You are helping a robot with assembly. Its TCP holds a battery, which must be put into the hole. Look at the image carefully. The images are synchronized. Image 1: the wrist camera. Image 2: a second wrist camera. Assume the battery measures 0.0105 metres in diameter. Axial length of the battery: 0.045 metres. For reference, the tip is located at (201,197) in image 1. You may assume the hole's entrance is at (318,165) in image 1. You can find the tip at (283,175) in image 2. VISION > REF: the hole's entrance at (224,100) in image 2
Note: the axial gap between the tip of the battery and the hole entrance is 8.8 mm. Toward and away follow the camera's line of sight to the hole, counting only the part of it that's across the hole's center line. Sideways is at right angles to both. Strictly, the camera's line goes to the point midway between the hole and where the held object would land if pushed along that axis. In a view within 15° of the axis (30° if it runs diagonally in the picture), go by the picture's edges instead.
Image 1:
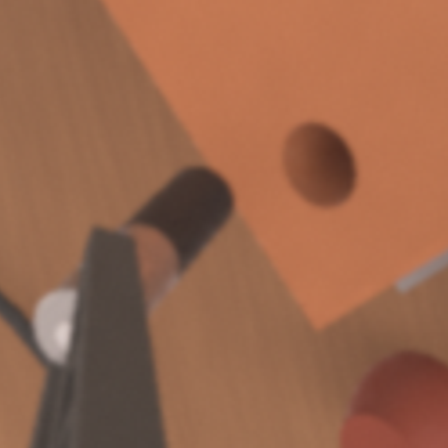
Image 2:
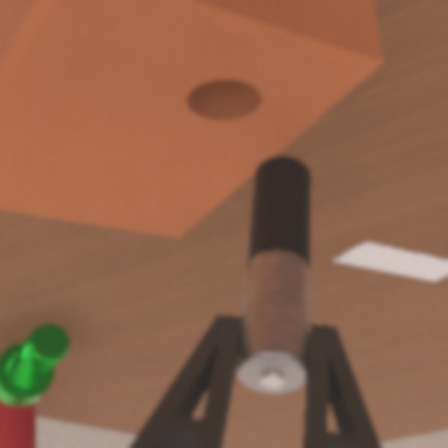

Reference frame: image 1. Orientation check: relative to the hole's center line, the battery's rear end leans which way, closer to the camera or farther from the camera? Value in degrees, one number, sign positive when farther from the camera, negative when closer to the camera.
-18.4
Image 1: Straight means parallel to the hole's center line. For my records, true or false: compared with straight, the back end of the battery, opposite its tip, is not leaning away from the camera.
True
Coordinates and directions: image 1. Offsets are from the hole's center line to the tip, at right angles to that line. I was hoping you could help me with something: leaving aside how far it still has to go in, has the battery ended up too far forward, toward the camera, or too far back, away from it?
back
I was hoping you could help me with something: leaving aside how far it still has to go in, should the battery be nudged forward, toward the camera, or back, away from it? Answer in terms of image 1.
forward
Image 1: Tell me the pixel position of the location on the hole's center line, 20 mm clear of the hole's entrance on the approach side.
(230,208)
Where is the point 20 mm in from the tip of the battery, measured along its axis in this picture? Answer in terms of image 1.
(151,251)
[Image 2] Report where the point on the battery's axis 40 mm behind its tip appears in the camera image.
(274,353)
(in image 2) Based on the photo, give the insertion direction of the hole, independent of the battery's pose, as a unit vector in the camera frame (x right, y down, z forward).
[-0.11, -0.91, 0.41]
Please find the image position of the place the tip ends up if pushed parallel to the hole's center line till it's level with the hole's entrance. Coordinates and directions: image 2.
(279,133)
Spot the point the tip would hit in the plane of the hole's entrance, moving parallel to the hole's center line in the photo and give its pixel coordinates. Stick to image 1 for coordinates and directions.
(239,180)
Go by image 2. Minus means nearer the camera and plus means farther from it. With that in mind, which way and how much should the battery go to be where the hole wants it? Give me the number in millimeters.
-12.7 mm
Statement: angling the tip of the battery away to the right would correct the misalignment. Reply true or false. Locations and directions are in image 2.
false
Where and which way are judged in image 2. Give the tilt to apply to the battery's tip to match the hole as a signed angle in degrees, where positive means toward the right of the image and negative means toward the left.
-6.1°
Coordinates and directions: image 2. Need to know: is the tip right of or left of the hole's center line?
right
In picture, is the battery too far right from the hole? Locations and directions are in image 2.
Yes
